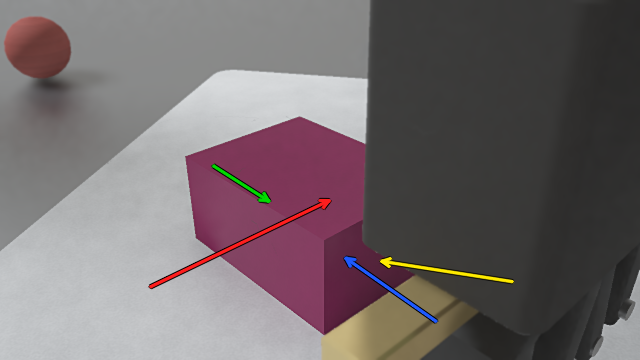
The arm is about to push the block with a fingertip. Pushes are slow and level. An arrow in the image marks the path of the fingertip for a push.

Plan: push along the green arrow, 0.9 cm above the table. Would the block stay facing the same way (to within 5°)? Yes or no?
Yes
